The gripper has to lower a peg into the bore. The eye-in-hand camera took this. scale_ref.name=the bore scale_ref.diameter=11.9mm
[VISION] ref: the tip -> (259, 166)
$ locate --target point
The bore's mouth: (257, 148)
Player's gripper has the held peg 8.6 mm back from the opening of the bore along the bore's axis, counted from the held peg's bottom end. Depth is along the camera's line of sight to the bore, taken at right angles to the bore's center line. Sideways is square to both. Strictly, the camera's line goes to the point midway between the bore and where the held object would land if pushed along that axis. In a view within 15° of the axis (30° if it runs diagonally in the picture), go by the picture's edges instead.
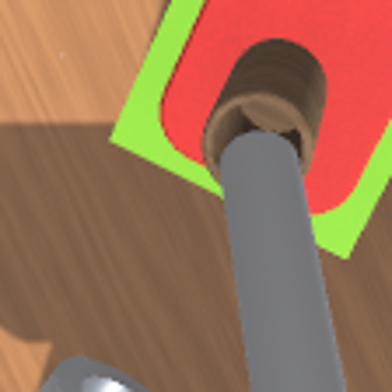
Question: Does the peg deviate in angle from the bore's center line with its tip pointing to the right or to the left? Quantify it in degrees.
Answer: Left, 15°
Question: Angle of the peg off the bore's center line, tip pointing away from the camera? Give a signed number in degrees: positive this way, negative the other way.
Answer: -13
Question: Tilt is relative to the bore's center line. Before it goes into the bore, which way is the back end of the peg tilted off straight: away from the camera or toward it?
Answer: The back end is tilted 13° away from the camera.
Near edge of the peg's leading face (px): (273, 132)
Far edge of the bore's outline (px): (242, 190)
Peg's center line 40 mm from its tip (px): (294, 366)
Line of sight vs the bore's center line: 15°
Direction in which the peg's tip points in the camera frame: [-0.16, -0.68, 0.71]
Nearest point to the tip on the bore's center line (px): (251, 165)
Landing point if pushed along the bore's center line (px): (265, 148)
